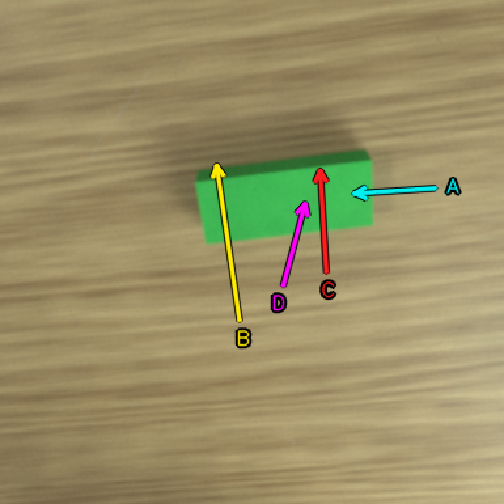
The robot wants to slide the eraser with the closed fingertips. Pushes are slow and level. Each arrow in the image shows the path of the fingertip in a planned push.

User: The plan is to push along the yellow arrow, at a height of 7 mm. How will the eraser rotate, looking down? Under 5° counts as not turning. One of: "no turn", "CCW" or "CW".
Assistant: CW
